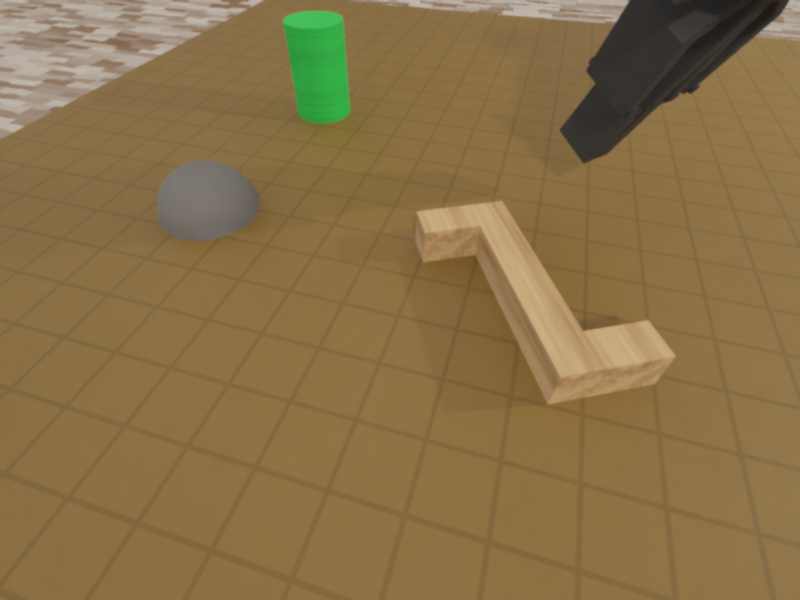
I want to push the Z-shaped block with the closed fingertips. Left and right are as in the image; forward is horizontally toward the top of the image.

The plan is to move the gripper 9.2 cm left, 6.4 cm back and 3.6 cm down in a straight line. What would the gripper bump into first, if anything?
The Z-shaped block
